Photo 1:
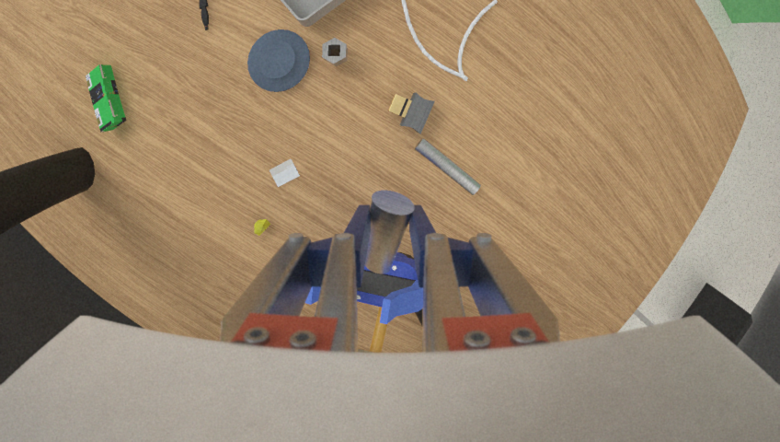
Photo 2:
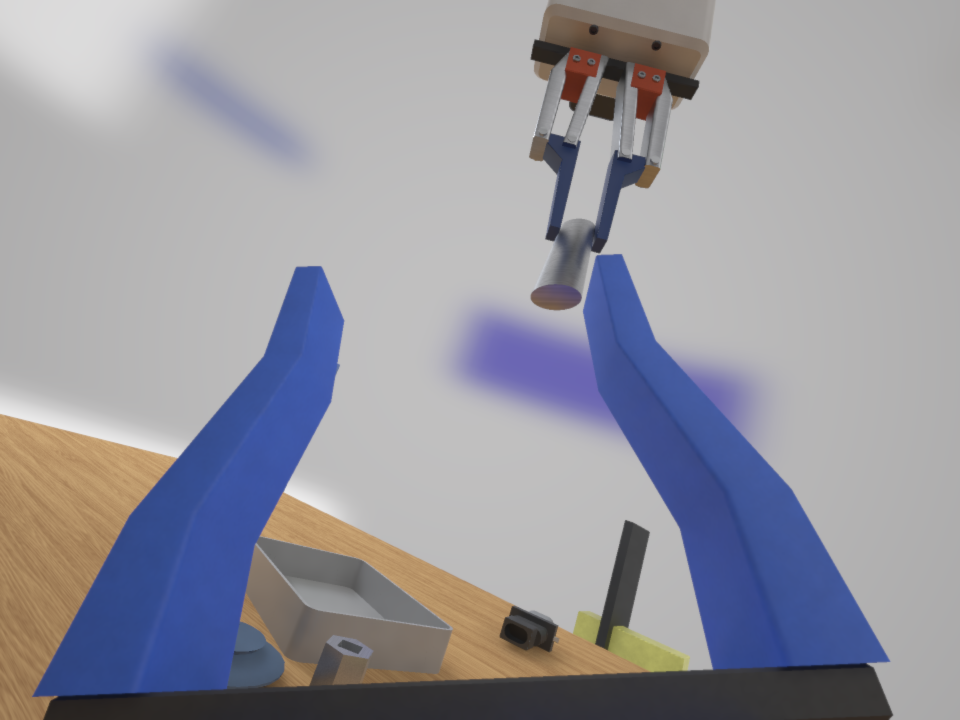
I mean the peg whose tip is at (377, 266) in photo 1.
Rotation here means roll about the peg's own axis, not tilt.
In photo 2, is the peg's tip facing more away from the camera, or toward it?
toward

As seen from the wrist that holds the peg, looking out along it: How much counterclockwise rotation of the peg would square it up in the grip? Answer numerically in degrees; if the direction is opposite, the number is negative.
+18

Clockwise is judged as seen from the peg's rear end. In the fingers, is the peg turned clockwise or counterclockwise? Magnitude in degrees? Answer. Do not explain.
clockwise, 18°
